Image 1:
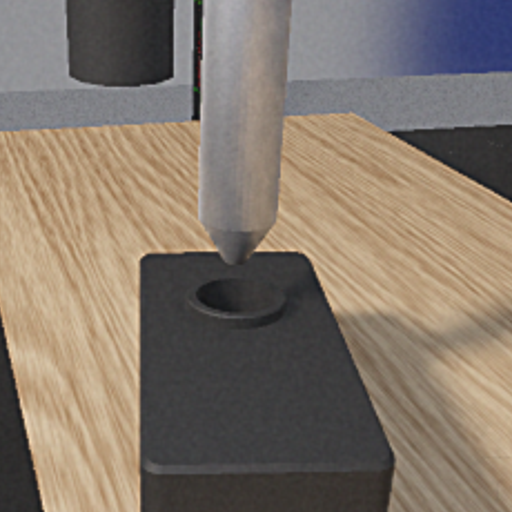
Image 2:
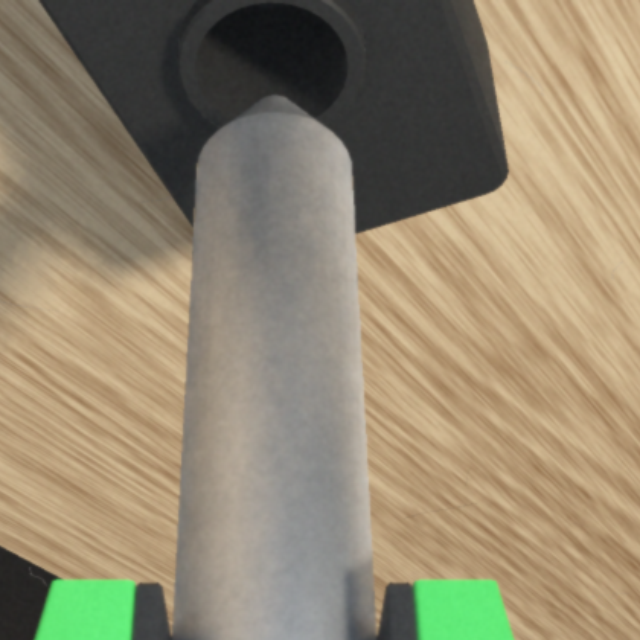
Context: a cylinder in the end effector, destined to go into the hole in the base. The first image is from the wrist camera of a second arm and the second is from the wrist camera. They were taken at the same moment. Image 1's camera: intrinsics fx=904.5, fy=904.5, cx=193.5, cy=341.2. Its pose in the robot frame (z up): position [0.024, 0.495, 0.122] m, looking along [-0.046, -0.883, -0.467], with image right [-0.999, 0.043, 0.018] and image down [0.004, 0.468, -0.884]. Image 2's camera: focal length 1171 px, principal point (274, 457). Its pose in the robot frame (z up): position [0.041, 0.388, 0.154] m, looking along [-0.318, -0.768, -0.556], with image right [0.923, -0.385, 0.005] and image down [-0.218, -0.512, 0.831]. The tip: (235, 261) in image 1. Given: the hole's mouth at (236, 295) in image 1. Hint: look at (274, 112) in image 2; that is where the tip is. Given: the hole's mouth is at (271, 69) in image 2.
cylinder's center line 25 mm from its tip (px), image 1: (240, 155)
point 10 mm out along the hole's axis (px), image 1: (237, 256)
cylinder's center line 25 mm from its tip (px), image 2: (274, 265)
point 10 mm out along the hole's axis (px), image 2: (271, 123)
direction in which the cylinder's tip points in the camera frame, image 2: [0.00, -0.83, 0.56]
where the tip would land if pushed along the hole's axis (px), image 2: (274, 64)
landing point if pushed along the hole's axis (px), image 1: (233, 296)

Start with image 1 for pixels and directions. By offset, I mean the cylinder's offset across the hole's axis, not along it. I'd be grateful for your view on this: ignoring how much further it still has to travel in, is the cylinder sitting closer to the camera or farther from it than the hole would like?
closer

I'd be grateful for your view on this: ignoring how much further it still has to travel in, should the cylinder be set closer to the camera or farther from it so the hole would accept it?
farther

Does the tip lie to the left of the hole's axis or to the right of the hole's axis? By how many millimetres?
0.5 mm left

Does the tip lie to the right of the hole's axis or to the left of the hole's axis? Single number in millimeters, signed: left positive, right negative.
0.5
